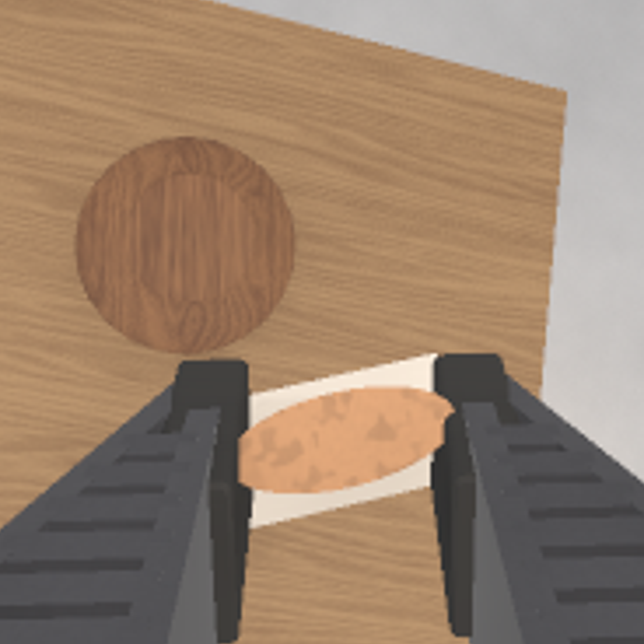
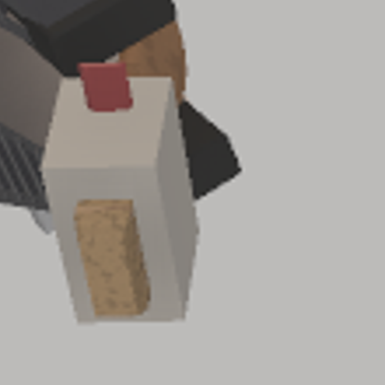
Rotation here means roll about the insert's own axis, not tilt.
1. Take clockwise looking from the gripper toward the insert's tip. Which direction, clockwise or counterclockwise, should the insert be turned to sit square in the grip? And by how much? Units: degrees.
11° clockwise
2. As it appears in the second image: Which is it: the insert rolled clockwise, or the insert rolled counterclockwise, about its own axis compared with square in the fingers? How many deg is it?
11° clockwise
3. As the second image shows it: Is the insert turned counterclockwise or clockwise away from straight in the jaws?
clockwise
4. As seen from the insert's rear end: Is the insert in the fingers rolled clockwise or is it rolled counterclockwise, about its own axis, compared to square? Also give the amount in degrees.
11° counterclockwise
